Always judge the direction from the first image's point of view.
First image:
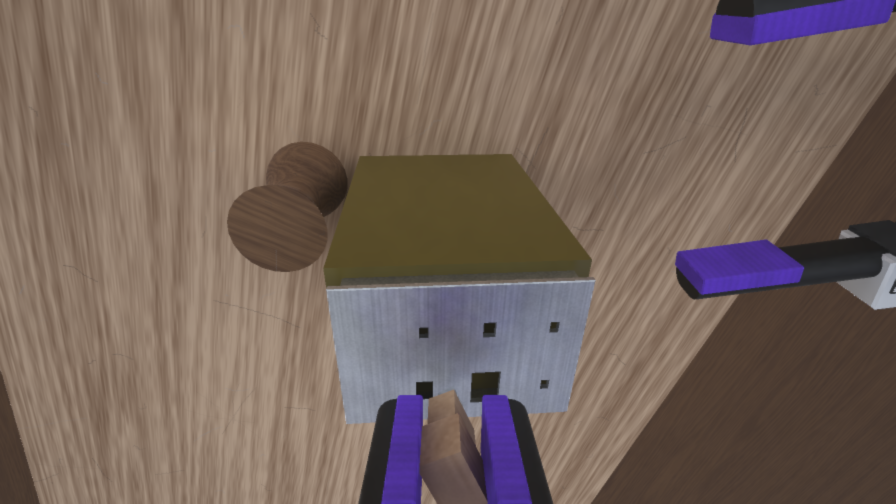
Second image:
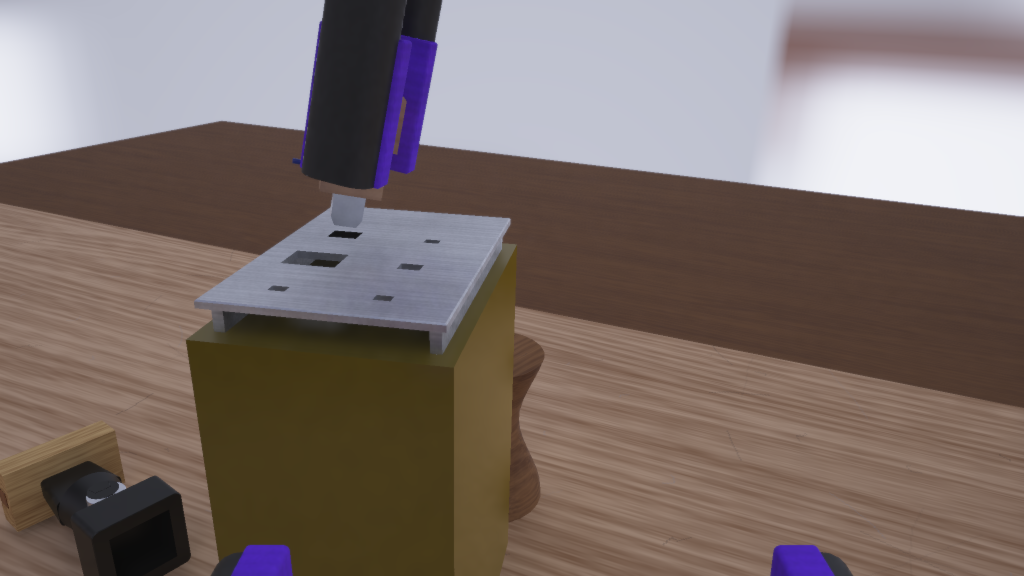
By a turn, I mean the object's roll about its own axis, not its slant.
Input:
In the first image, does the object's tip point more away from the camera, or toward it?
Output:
away
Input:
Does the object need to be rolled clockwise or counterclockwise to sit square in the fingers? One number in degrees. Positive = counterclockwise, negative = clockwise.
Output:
-24
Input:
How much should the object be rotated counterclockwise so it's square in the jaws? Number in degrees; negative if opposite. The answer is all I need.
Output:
-24
